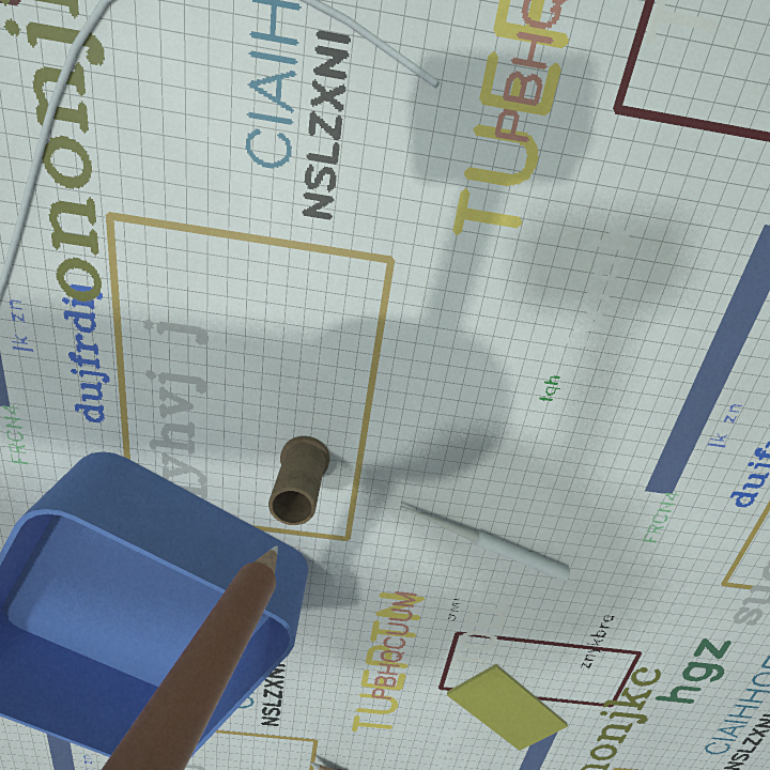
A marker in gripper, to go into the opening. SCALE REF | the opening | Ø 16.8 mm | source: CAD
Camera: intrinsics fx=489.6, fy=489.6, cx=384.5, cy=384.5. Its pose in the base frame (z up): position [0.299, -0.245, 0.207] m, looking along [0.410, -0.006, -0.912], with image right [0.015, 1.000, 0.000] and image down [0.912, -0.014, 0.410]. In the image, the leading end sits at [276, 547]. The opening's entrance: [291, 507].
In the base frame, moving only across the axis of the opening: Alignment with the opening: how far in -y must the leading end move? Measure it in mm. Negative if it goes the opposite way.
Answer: -1.2
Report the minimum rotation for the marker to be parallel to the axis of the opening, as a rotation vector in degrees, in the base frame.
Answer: [-1, 19, 0]
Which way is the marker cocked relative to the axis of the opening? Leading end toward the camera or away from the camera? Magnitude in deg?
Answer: away, 17.7°
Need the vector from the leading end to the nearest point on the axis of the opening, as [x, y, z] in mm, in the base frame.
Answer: [1.9, 1.2, 0.0]
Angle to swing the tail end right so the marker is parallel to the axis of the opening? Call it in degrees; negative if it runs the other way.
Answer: 7.0
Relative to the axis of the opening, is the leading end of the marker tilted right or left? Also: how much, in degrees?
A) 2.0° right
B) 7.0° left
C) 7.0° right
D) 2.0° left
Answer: C
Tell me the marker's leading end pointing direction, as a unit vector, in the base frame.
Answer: [0.32, 0.02, -0.95]
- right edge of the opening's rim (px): [311, 511]
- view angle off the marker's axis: 27.1°
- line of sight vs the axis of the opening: 39.4°
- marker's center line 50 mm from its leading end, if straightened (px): [240, 674]
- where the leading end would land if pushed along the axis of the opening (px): [288, 503]
